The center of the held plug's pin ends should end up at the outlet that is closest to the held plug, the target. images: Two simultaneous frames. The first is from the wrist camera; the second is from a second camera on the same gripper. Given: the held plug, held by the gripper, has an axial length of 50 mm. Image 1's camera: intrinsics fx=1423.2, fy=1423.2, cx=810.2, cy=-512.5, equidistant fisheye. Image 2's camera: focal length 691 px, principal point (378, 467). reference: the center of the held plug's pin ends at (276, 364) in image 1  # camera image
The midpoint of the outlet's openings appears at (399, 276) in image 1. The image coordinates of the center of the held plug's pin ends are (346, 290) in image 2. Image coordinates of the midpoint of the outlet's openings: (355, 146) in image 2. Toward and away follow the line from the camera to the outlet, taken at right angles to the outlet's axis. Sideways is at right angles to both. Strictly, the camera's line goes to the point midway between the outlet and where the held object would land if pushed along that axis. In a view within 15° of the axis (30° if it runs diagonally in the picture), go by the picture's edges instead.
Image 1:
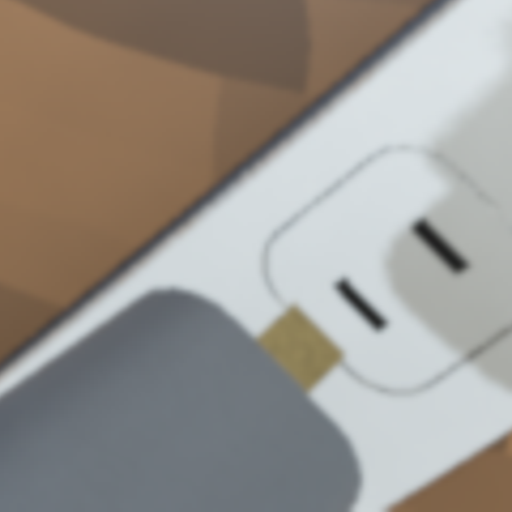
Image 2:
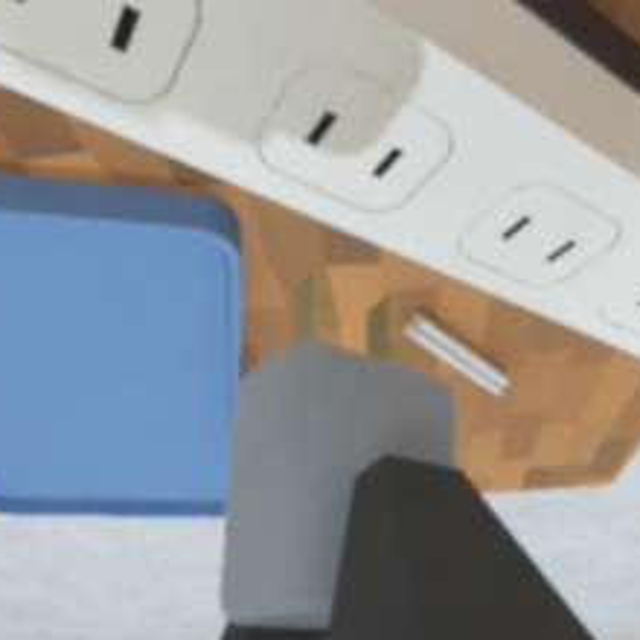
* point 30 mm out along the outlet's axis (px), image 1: (293, 428)
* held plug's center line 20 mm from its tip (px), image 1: (165, 469)
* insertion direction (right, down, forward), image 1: [0.05, 0.05, 1.00]
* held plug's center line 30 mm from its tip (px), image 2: (343, 478)
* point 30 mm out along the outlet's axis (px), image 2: (361, 304)
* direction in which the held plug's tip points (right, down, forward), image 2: [0.00, -0.96, 0.30]
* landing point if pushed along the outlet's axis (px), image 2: (342, 165)
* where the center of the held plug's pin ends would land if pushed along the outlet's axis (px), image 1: (367, 247)

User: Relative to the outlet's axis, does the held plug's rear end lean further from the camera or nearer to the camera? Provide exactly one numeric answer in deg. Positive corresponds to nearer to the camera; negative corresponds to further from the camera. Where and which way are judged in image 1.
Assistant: 1

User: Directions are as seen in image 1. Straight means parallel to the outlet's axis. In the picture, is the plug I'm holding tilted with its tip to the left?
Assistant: No

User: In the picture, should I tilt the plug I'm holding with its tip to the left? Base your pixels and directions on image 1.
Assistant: Yes

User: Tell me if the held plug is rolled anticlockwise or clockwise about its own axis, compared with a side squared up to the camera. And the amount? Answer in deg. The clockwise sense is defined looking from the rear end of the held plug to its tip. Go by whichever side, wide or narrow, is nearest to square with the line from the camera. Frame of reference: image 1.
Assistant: clockwise, 3°

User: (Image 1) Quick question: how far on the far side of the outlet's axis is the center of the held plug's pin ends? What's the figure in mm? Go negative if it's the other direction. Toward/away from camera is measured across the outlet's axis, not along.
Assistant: -0.7

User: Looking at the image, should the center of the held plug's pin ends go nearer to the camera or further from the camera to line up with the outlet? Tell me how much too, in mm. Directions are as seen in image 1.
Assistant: further, 0.7 mm

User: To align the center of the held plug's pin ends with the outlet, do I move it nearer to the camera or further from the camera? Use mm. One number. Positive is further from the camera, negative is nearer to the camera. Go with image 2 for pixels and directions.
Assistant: -3.9

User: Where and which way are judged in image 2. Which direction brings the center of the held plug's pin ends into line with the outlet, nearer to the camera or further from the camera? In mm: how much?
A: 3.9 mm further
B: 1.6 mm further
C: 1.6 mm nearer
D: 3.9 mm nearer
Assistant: D

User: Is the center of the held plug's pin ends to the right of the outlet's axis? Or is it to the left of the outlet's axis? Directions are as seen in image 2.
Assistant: left

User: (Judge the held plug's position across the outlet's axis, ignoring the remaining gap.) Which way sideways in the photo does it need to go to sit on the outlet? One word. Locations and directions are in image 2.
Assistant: right

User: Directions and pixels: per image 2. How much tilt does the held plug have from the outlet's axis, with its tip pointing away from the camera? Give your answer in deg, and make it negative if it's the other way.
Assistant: -4
